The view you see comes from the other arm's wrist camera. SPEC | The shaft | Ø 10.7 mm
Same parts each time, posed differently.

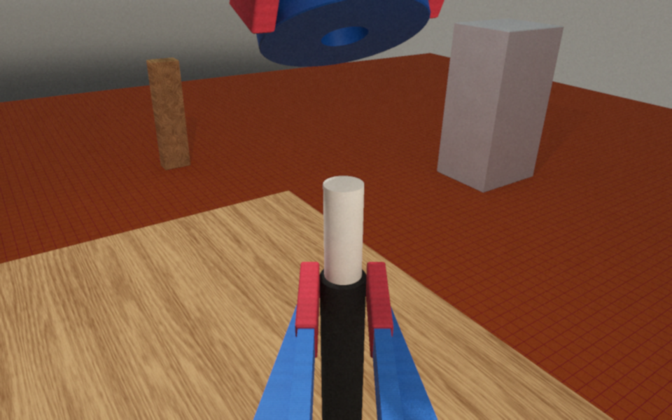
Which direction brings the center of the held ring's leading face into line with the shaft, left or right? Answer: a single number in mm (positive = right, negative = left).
0
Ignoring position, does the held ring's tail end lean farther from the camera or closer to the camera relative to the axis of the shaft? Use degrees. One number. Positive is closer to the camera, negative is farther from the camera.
-28
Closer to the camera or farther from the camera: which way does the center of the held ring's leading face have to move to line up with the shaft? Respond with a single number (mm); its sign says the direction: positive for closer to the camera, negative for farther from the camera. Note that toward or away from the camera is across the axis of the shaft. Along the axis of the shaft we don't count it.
0
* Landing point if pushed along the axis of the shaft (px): [343, 183]
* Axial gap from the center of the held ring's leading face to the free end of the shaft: 37 mm

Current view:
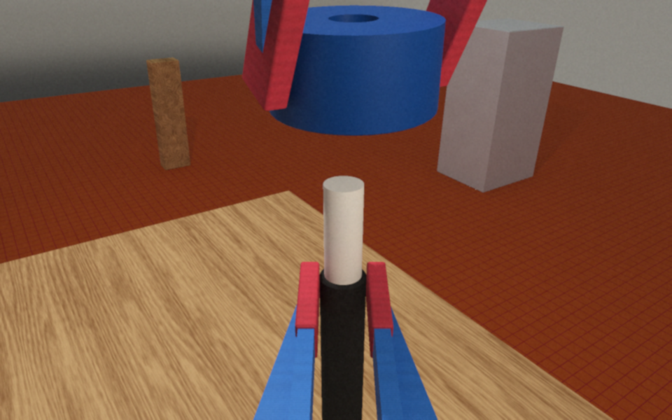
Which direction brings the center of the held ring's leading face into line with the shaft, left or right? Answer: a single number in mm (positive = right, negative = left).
-2
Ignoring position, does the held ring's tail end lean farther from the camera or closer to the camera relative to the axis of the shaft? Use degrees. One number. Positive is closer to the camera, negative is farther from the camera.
3
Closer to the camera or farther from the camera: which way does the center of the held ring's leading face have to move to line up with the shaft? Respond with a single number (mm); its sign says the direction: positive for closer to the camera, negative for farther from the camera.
-3
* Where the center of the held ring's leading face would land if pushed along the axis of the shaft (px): [351, 188]
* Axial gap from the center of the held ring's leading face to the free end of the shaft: 22 mm

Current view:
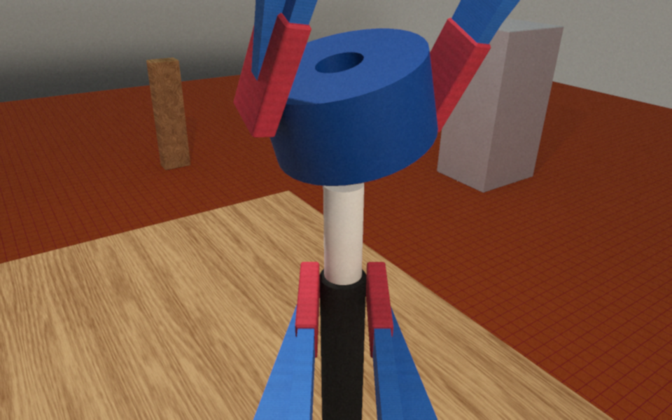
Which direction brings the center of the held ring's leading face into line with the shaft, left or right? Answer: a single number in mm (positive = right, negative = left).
-3
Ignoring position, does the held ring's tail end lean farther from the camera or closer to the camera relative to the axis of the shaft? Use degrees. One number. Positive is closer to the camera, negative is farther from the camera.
10
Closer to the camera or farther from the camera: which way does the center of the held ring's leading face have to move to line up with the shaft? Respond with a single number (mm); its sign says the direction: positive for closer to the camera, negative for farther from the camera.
-3
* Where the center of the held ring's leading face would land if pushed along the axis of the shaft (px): [355, 188]
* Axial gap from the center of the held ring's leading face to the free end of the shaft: 13 mm

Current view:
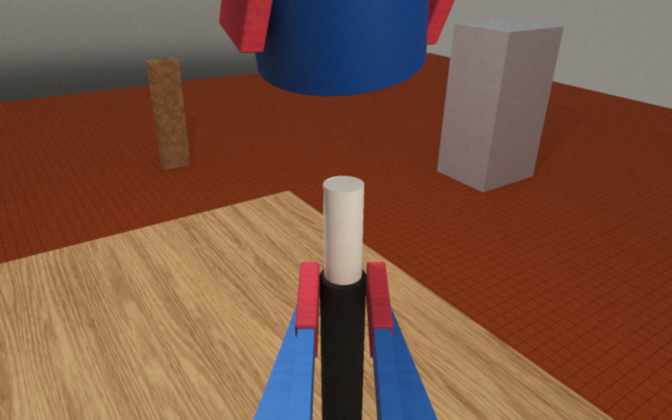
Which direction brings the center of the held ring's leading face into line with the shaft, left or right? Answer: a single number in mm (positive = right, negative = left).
1
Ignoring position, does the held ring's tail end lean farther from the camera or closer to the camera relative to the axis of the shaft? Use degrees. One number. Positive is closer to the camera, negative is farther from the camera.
12
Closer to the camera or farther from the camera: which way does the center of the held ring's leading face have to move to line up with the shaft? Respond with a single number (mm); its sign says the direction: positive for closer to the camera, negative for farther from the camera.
1
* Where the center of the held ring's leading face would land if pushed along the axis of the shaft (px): [340, 182]
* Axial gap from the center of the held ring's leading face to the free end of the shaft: 32 mm

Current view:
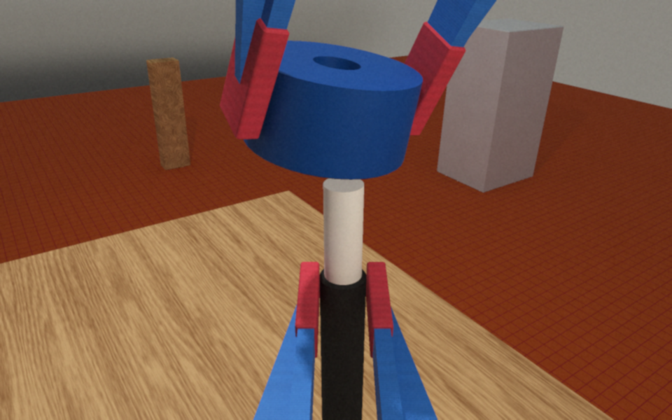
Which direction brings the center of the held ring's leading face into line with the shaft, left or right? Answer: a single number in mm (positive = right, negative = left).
5
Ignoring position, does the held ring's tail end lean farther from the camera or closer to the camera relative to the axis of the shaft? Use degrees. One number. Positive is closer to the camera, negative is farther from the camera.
2
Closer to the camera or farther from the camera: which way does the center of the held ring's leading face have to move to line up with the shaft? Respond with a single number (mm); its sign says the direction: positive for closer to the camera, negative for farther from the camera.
-3
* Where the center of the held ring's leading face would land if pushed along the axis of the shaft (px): [324, 188]
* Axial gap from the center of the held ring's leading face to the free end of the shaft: 12 mm

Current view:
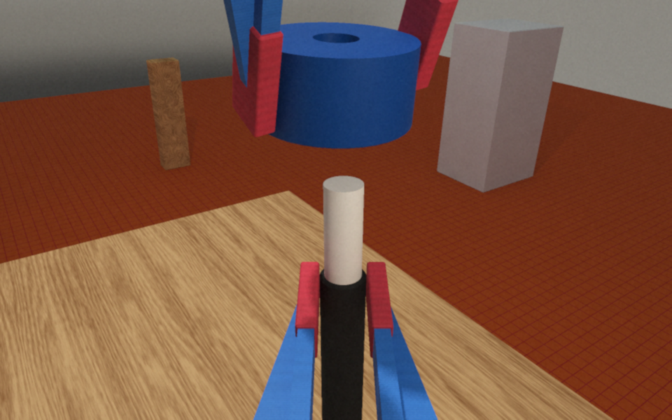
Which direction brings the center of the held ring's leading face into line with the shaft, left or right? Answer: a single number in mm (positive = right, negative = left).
3
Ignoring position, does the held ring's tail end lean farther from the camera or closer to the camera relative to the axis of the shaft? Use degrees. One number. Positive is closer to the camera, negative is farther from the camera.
3
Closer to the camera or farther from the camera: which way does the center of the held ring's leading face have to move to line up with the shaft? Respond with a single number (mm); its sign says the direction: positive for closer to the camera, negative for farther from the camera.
4
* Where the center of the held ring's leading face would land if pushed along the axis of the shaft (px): [333, 177]
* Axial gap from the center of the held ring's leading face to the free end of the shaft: 16 mm

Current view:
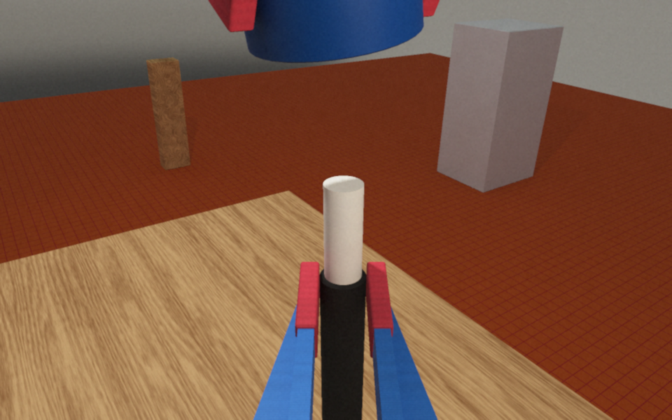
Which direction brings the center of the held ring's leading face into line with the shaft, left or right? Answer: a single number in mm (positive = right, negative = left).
2
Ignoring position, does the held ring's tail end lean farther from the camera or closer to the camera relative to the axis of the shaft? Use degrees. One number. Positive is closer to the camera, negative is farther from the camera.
6
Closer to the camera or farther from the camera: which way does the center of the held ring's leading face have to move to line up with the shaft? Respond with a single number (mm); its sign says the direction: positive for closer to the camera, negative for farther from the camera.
-2
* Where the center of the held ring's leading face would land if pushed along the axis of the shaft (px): [335, 186]
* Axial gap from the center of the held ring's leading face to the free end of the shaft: 38 mm

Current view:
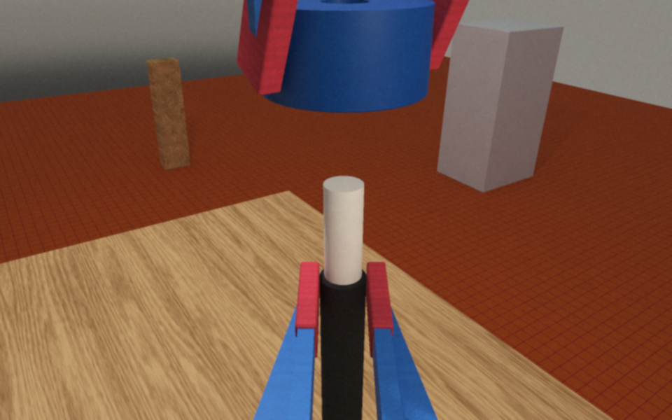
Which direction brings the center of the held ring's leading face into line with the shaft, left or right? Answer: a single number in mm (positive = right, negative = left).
0
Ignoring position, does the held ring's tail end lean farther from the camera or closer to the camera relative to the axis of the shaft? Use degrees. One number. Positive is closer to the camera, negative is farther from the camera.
0
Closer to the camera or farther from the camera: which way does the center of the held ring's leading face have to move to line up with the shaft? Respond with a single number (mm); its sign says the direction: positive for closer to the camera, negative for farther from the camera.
0
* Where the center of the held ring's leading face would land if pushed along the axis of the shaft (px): [343, 183]
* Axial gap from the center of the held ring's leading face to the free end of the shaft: 25 mm
